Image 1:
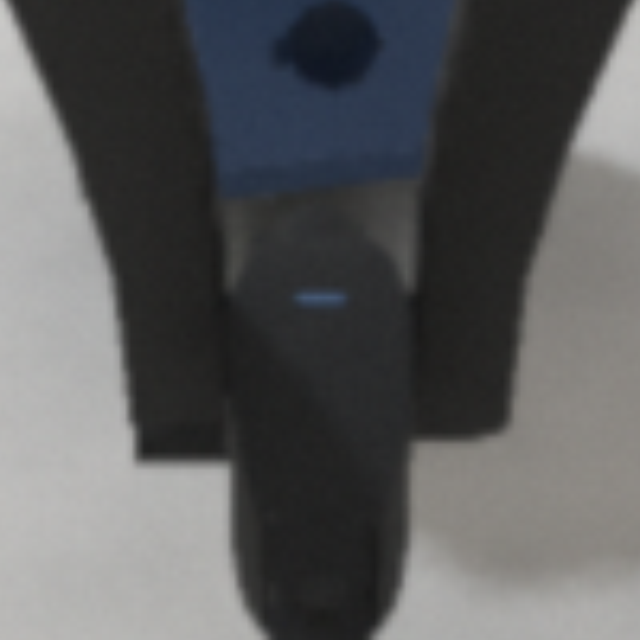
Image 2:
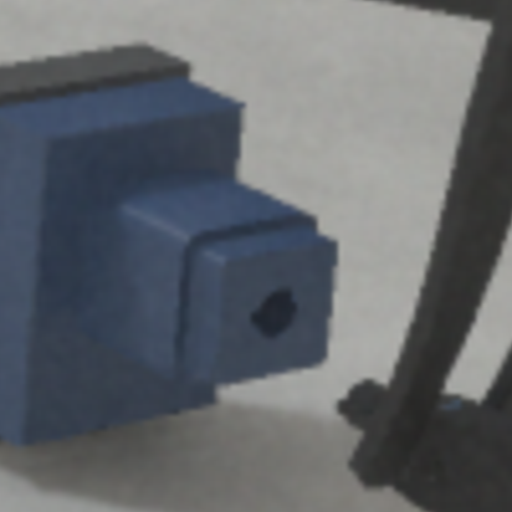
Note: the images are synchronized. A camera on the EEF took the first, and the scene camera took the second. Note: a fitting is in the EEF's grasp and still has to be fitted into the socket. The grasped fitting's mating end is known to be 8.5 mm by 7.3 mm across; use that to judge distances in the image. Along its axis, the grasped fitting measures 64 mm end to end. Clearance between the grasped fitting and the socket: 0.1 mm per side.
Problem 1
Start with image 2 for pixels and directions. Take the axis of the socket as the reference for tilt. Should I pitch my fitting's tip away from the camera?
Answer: No.
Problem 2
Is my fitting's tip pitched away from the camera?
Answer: Yes.
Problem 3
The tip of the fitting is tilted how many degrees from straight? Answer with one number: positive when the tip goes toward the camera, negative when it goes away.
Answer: -6°
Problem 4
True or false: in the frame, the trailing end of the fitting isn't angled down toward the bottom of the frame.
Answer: False
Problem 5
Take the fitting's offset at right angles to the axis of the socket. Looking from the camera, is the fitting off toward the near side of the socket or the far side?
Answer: Near side
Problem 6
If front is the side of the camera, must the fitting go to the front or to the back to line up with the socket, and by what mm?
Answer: To the back, 1.2 mm.
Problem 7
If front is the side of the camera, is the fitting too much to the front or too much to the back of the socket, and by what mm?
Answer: Too much to the front, 1.2 mm.
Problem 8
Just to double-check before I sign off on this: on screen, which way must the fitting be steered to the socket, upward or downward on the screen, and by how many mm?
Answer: Upward, 6.2 mm
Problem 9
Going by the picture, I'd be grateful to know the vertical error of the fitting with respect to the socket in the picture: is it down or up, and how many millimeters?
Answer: Down, 6.2 mm
